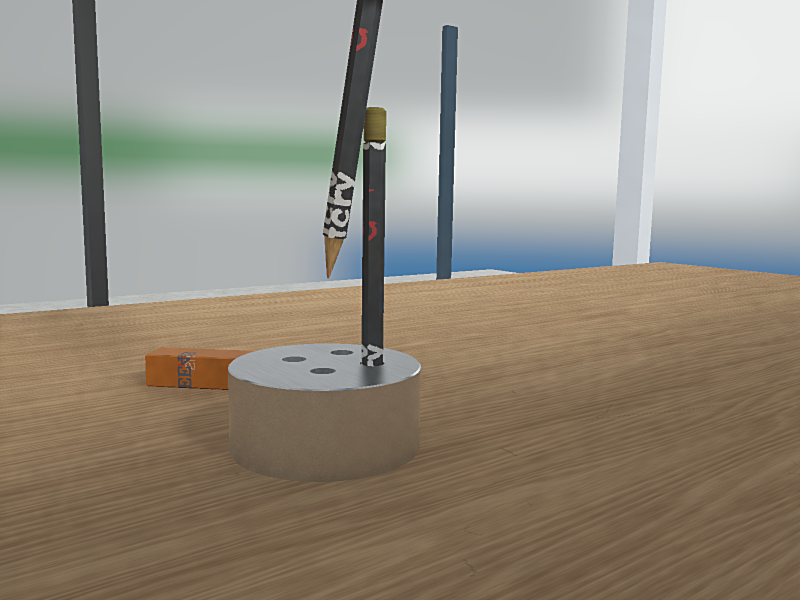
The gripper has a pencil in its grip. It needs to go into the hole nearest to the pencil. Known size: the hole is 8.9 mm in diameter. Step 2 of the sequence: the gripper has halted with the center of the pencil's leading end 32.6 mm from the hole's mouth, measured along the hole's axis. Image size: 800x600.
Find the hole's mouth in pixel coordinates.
[322, 370]
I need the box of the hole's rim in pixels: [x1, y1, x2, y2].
[309, 367, 335, 374]
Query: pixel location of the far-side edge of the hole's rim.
[322, 367]
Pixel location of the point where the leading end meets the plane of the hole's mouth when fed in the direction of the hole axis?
[327, 372]
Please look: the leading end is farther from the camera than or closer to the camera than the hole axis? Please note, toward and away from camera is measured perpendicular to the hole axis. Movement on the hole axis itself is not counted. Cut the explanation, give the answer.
closer
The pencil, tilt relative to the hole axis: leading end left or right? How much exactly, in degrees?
left, 8.2°
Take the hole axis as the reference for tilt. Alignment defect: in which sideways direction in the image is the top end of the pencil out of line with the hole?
Right
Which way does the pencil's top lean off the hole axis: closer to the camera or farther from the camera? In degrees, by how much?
closer, 6.7°
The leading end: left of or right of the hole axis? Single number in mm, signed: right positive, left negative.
1.8
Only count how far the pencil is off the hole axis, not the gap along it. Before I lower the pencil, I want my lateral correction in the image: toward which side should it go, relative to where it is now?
The left.
